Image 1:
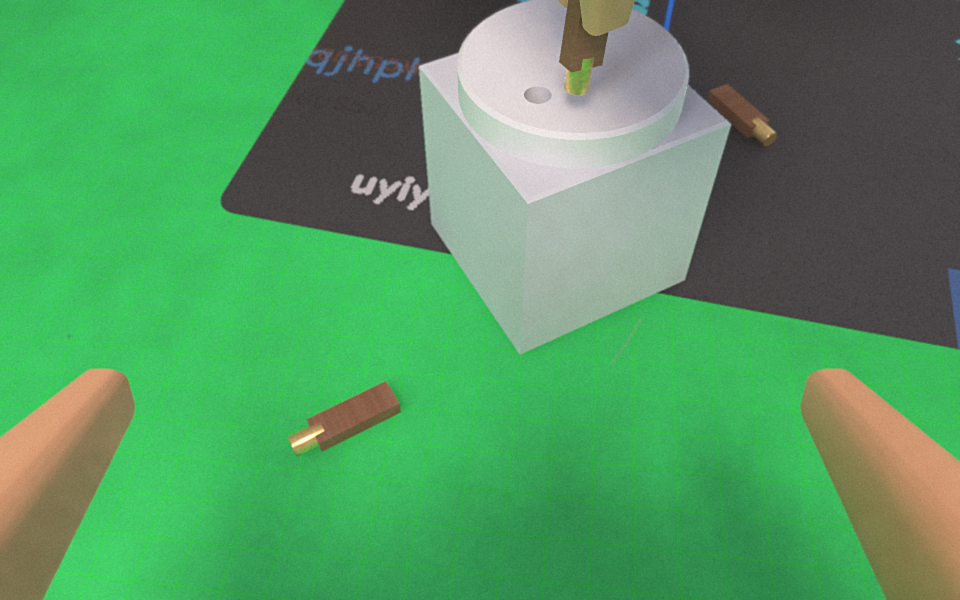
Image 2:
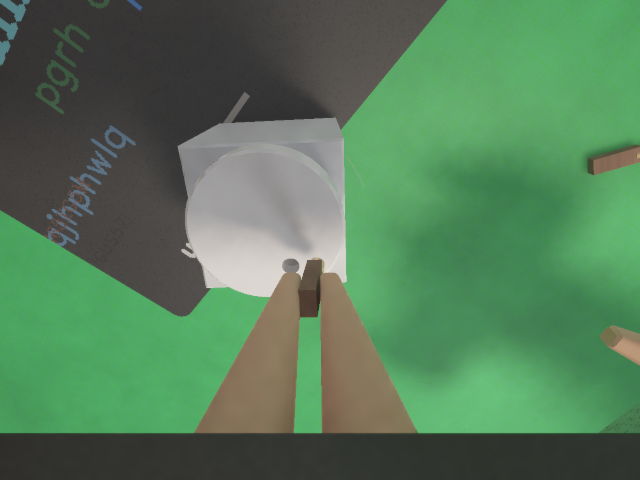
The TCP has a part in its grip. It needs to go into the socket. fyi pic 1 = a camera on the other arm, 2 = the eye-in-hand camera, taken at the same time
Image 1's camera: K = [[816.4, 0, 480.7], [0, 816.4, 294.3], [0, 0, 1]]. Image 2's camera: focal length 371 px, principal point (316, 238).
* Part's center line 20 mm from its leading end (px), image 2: (311, 286)

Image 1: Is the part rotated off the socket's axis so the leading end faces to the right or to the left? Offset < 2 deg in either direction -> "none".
Left

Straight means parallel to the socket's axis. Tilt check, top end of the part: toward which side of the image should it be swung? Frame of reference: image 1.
Left
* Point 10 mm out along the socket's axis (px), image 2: (289, 278)
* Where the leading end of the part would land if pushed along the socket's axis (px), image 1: (573, 113)

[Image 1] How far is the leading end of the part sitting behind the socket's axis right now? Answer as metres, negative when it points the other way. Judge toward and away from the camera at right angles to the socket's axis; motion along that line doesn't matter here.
-0.0067

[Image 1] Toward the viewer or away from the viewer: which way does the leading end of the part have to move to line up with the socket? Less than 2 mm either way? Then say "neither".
Away
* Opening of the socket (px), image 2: (290, 266)

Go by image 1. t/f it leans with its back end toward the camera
false
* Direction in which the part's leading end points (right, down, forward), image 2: [0.08, -0.29, 0.95]
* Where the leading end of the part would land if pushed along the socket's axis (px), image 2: (316, 255)
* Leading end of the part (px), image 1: (576, 89)
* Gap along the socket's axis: 0.0077 m
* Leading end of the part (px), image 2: (316, 264)
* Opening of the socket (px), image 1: (537, 95)
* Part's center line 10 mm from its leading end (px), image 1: (582, 52)
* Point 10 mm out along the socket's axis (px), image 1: (539, 63)

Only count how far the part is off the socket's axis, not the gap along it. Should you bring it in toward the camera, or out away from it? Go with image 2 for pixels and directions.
Out away from it

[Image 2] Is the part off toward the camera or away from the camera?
toward the camera
